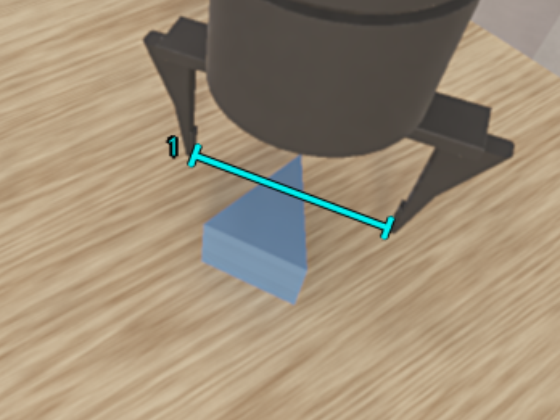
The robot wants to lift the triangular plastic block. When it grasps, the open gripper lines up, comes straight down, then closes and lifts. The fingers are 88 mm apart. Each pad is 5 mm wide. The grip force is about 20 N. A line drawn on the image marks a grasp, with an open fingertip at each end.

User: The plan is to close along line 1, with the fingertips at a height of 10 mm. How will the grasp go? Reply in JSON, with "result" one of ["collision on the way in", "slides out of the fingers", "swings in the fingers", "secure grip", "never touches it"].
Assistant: {"result": "secure grip"}
